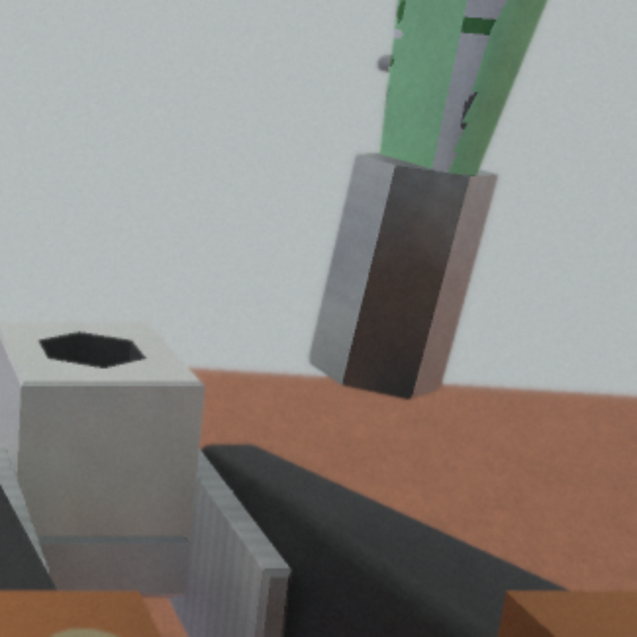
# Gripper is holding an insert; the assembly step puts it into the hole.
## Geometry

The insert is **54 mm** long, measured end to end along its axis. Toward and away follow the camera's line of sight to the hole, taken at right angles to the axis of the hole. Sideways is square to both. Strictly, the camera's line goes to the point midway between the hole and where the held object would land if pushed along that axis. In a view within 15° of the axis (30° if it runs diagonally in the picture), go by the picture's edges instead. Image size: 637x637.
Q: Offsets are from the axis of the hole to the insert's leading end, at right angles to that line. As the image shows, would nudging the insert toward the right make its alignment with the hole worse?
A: Yes
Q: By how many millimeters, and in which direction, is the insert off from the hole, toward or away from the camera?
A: 13.3 mm toward the camera
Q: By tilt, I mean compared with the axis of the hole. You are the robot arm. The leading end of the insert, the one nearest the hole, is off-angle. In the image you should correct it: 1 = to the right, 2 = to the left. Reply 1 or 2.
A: 1
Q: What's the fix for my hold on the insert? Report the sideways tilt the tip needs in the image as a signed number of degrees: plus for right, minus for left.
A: 6°
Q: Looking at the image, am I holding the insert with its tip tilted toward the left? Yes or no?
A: Yes
